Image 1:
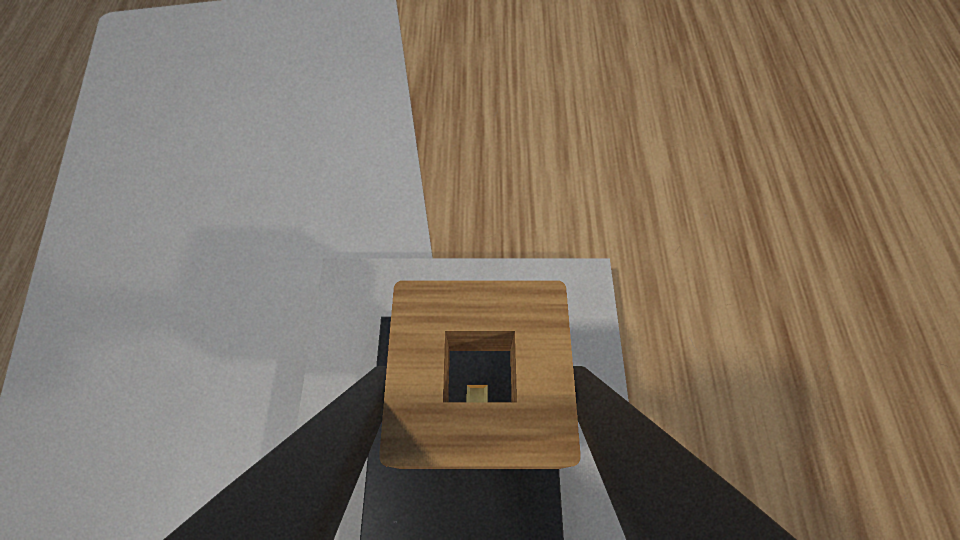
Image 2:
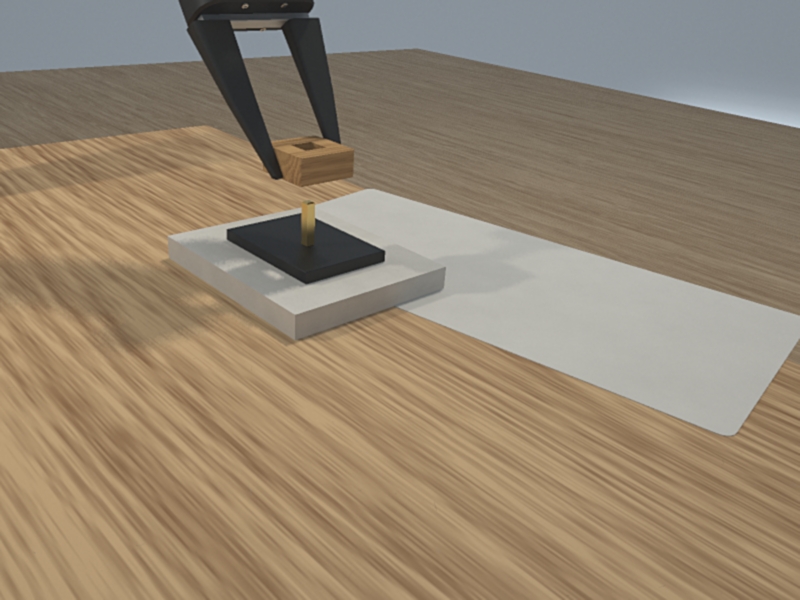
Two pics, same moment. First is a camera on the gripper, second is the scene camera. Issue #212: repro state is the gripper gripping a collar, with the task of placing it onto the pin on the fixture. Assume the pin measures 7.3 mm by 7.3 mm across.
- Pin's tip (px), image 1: (477, 395)
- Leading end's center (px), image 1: (479, 381)
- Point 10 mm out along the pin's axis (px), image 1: (476, 389)
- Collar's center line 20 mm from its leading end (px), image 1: (480, 366)
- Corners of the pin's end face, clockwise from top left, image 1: (470, 387), (484, 387), (484, 402), (469, 402)
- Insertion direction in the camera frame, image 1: [0.00, 0.42, 0.91]
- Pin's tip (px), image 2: (308, 201)
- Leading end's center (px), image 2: (308, 173)
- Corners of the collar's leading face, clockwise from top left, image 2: (261, 170), (314, 161), (354, 177), (300, 187)
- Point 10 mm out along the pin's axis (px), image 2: (308, 188)
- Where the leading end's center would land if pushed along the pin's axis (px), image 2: (307, 201)
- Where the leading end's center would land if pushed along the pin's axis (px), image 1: (479, 394)

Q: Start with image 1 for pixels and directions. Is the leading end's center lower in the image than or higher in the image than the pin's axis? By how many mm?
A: Higher, 0.4 mm

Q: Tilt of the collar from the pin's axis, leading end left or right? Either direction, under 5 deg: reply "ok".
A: ok
